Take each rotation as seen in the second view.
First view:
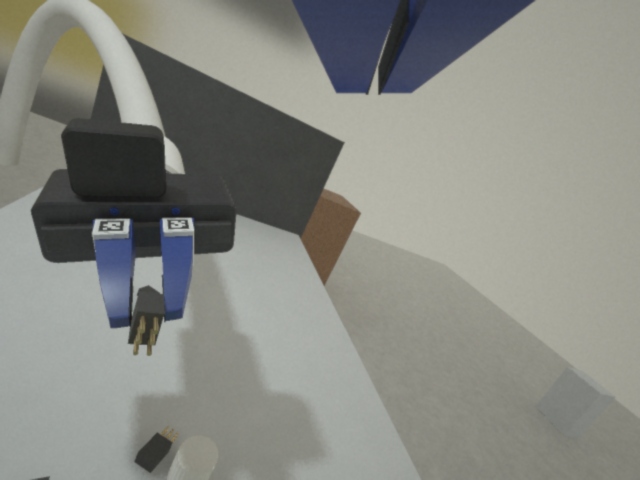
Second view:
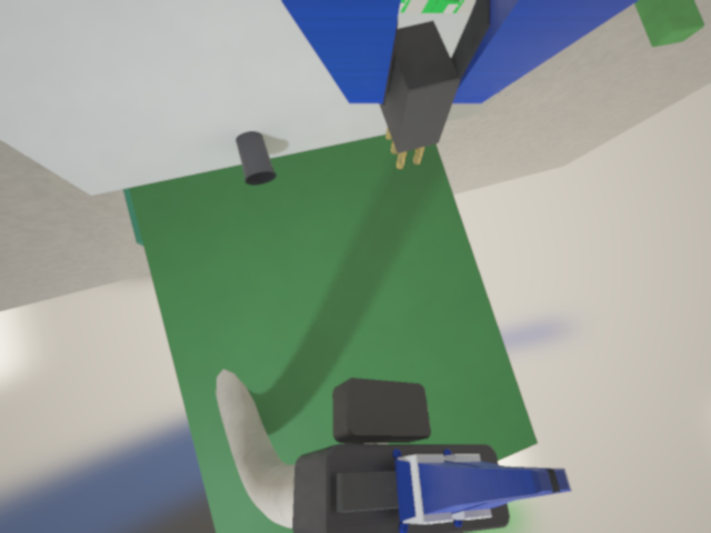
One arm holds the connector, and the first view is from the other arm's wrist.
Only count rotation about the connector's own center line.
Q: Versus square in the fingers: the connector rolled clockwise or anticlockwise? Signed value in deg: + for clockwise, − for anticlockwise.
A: -16
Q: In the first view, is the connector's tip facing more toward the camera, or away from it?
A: Toward
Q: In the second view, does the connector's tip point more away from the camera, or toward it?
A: Away
